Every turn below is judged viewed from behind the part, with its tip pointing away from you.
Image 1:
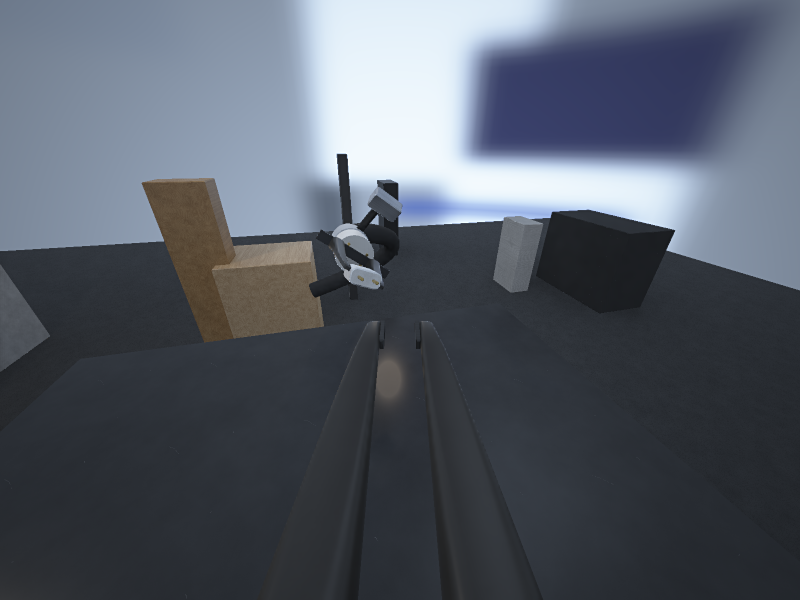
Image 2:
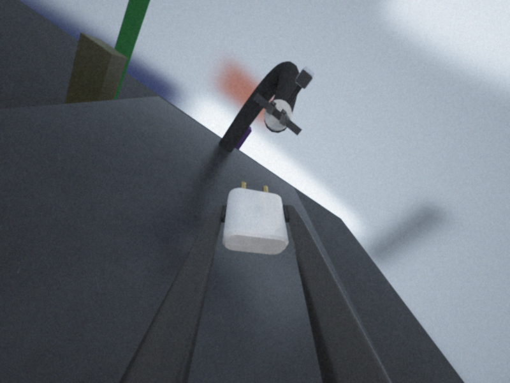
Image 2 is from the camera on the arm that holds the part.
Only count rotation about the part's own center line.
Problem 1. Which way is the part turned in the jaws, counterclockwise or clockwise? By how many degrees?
14° clockwise

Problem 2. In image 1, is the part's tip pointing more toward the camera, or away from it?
Toward

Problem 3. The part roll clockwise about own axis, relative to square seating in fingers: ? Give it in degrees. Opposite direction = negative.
14
